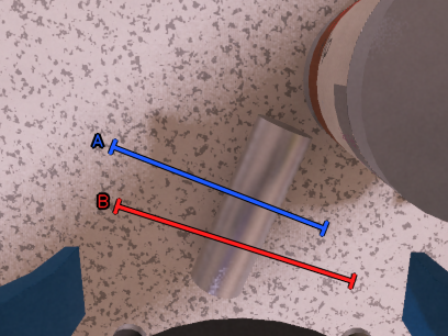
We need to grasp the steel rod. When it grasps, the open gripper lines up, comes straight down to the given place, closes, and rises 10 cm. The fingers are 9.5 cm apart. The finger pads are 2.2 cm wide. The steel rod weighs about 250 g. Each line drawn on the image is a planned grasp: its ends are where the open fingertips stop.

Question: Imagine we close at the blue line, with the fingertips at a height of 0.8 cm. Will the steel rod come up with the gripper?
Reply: Yes.
